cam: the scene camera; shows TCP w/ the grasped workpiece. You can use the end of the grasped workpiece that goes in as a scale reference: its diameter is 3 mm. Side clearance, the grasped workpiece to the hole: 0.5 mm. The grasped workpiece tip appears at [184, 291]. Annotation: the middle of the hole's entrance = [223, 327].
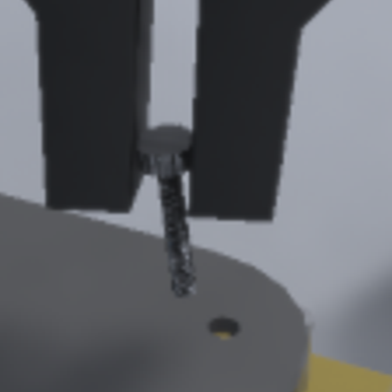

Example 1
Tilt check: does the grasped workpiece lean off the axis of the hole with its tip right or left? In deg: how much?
Right, 8 degrees
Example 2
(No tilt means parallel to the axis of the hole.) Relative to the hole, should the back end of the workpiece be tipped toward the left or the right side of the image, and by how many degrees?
Toward the right side, 8 degrees
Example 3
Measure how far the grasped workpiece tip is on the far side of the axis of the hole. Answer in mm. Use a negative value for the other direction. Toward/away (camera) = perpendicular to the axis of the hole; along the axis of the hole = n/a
+0.1
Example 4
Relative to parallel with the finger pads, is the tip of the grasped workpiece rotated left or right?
Right
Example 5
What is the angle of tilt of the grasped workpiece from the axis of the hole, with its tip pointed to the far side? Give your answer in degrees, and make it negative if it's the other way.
-1
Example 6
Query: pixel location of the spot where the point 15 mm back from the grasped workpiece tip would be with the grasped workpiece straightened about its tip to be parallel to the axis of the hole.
[188, 187]
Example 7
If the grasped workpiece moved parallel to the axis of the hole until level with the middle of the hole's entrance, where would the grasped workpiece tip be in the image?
[183, 325]
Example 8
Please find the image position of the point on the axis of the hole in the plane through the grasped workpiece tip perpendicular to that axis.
[225, 293]
